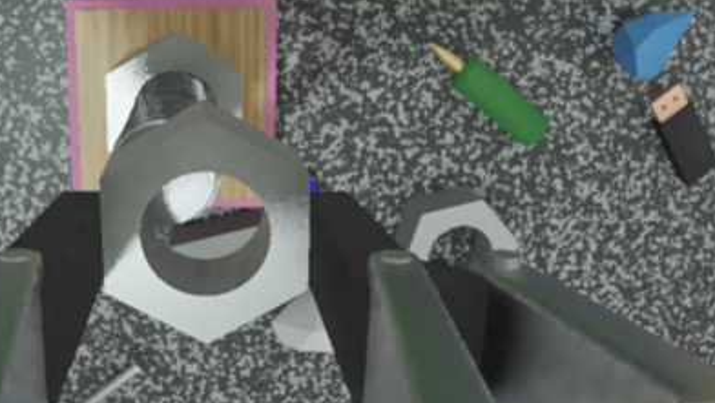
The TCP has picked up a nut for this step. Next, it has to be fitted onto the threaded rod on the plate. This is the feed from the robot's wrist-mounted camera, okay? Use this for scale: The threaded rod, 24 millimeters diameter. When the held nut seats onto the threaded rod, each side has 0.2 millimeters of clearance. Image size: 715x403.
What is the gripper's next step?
Move the nut 9.3 mm to the left and 4.8 mm nearer to the camera. Then guide it straight on.
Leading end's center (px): (205, 203)
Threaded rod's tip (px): (162, 175)
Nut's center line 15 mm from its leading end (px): (205, 226)
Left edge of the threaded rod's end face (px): (111, 170)
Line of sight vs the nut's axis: 17°
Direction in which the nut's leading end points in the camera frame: [0.00, -0.31, 0.95]
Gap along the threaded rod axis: 1.8 mm
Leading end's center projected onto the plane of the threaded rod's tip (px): (205, 201)
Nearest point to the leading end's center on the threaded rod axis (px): (162, 177)
